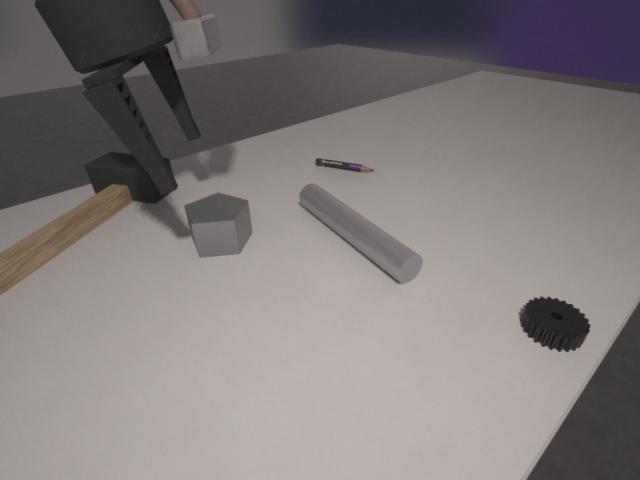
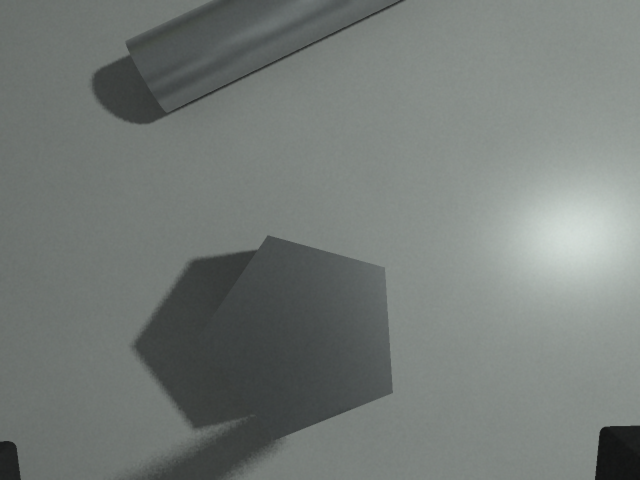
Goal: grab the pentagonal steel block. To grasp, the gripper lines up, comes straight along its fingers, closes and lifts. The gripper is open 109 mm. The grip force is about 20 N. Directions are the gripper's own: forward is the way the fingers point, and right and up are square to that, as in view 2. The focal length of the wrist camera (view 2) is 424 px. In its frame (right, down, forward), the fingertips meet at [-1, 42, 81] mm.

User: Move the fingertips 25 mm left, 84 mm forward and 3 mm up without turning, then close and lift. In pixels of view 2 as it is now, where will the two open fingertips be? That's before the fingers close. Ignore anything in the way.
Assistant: [102, 313] and [388, 308]

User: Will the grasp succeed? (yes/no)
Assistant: yes

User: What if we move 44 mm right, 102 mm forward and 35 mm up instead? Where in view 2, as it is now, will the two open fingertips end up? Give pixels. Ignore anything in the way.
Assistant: [284, 220] and [544, 217]

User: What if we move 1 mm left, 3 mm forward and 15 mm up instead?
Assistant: [16, 389] and [587, 376]

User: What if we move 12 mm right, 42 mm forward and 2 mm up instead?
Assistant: [162, 362] and [541, 354]
